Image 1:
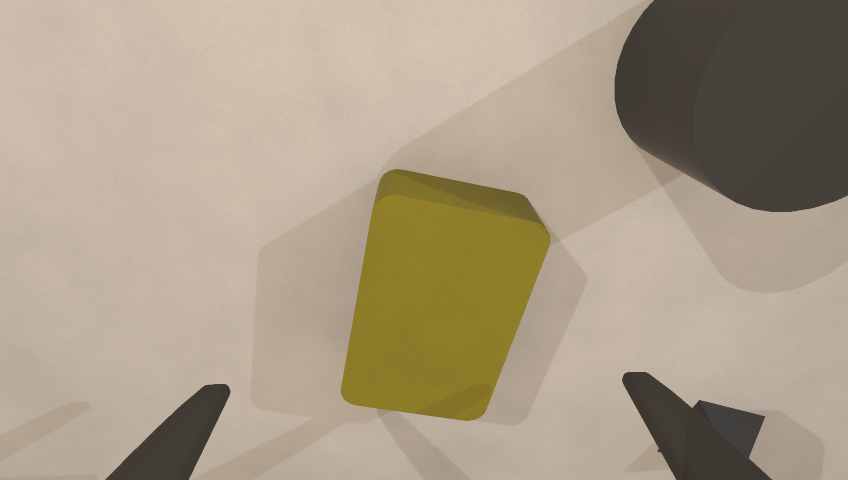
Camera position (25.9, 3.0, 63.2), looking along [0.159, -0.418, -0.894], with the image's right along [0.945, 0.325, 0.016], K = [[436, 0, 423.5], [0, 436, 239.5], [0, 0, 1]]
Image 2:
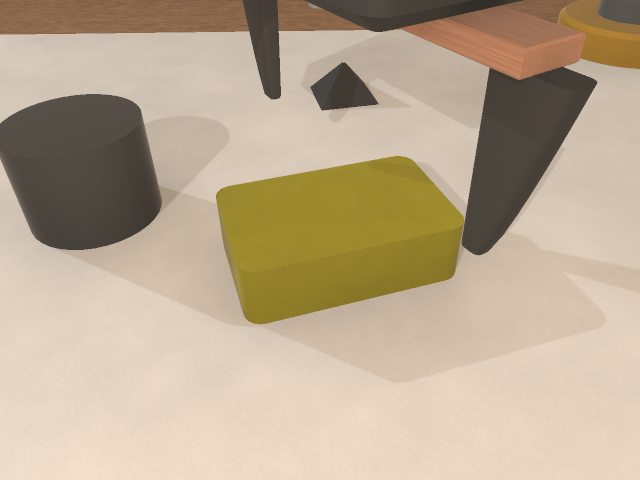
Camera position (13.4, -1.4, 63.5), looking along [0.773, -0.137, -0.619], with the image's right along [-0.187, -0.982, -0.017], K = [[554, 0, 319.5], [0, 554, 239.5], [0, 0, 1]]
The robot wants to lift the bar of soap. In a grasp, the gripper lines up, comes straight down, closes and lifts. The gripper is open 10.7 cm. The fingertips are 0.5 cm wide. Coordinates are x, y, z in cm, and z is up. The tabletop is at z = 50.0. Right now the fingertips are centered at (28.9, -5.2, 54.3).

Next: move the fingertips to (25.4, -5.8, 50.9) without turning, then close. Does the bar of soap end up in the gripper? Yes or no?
No

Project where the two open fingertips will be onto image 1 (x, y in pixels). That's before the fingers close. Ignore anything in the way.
(157, 299) and (477, 290)

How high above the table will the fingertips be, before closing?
0.9 cm
